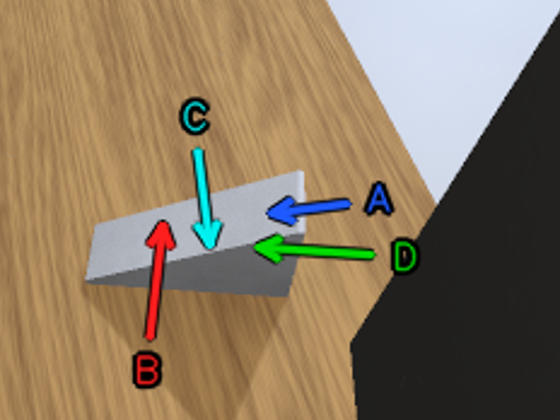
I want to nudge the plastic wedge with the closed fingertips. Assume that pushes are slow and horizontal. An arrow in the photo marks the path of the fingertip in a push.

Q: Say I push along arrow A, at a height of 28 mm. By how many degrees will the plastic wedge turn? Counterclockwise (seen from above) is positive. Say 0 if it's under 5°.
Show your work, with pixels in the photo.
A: The push goes from (346, 203) to (272, 213).
In the photo, it goes mostly left.
The center of mass is at (219, 243). Projected to the push's height, it's at (220, 225).
The push's line passes through the center of mass.
Pushing left, through the center of mass, slides it with almost no turn.
Answer: 0
